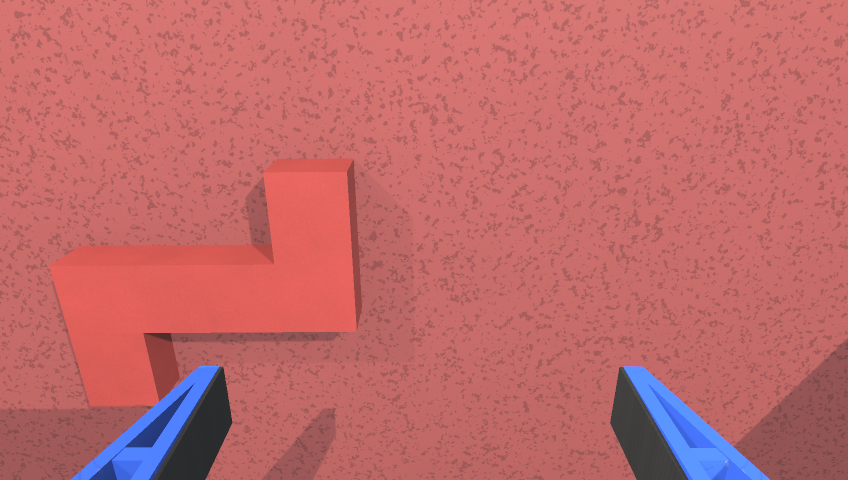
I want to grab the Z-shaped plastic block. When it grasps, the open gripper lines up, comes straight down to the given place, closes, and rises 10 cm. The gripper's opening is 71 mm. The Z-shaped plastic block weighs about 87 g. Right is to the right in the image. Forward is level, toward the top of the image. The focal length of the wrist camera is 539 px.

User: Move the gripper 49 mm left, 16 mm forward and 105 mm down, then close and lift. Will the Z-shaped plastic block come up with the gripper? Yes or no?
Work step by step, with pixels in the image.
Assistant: Open fingertips: (182, 168) and (383, 168)
Their height above the table: 11 mm
Way in: clear.
The fingers overlap it by 9 mm from their tips.
Width at the pads: 28 mm
Once gripped, the pads press on it head-on.
Weight: about 87 g
Center of mass: (216, 288), 62 mm horizontally from the middle of where it's gripped
The pads can hold that.
Answer: Yes
